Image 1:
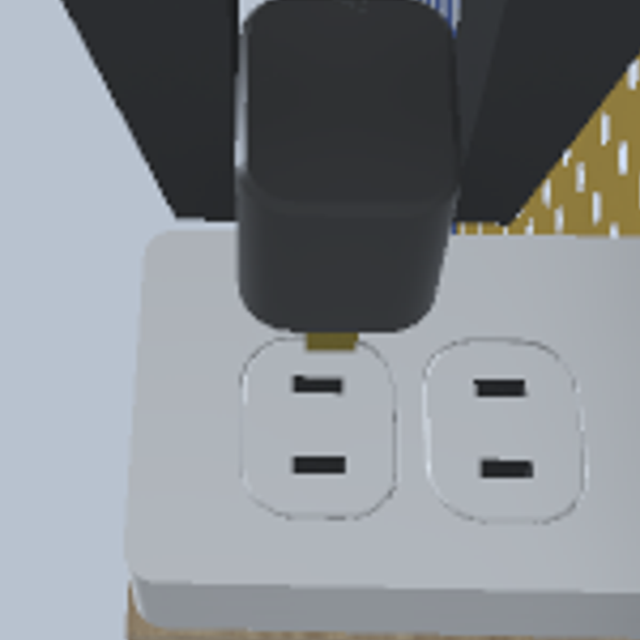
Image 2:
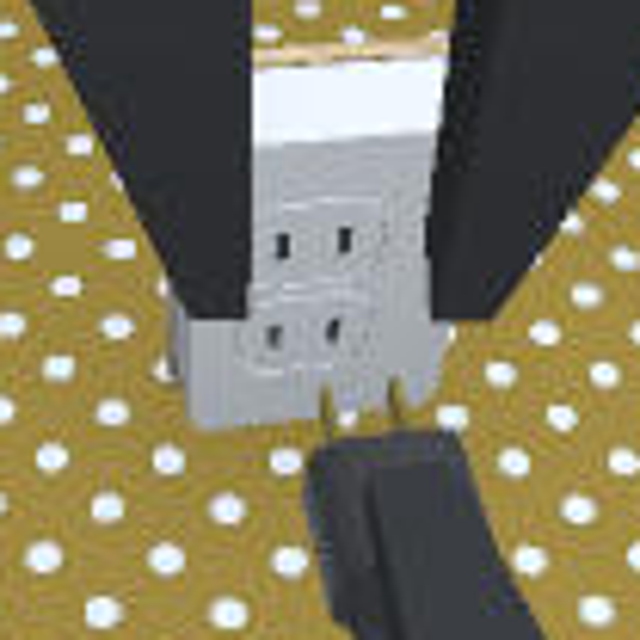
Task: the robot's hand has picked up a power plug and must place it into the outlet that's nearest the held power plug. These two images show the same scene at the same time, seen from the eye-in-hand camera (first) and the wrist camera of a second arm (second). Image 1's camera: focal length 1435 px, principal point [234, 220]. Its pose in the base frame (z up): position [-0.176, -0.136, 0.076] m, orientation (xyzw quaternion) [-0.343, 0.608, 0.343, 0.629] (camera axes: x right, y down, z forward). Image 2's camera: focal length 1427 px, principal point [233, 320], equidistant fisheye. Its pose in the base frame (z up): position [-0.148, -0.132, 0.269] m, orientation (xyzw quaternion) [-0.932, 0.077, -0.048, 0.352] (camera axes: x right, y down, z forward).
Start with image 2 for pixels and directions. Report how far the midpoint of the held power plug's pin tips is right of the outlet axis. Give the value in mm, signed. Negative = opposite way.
0
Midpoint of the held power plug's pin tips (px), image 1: [329, 302]
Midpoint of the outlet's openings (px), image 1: [318, 424]
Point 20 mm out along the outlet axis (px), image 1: [323, 363]
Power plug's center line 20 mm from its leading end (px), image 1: [337, 216]
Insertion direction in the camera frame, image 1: [0.01, 0.53, 0.85]
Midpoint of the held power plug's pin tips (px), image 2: [357, 390]
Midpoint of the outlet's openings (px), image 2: [313, 243]
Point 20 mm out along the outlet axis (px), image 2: [336, 318]
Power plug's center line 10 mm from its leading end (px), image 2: [369, 434]
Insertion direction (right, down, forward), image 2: [-0.18, -0.74, 0.65]
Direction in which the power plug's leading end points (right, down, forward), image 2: [-0.18, -0.74, 0.65]
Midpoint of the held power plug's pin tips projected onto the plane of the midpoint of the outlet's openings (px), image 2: [313, 244]
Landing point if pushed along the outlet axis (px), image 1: [318, 425]
